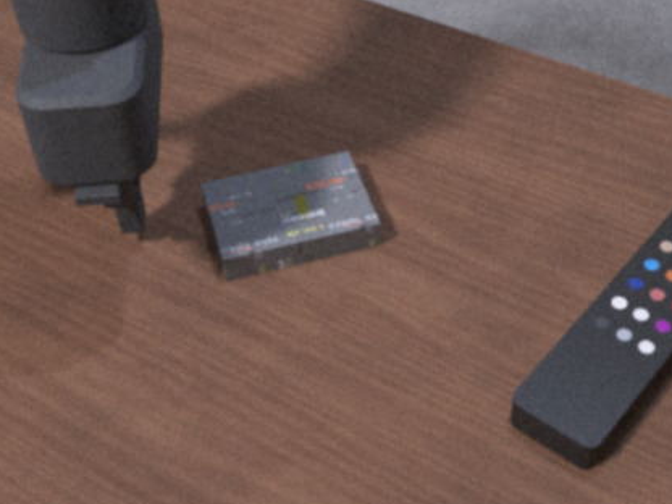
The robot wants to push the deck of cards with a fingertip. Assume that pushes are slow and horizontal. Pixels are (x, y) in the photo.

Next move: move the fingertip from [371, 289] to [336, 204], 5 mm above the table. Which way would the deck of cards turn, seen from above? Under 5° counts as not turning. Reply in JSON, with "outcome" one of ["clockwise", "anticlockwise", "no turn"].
{"outcome": "anticlockwise"}

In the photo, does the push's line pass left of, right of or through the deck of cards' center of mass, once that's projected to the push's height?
Right of it
